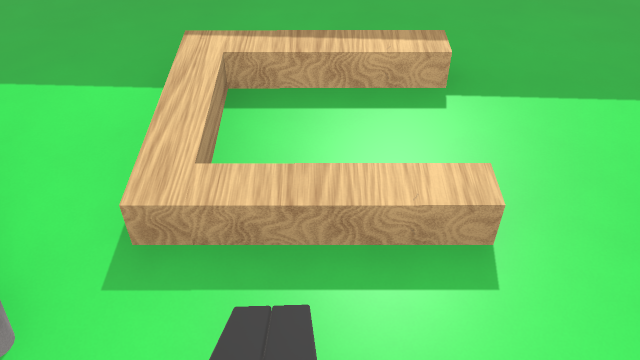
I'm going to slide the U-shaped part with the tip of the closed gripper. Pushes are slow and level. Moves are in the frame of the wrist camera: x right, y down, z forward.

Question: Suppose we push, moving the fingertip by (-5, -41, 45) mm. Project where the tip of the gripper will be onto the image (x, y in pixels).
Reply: (269, 179)

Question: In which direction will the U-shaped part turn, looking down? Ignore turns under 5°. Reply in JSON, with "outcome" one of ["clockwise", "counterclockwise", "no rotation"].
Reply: {"outcome": "no rotation"}
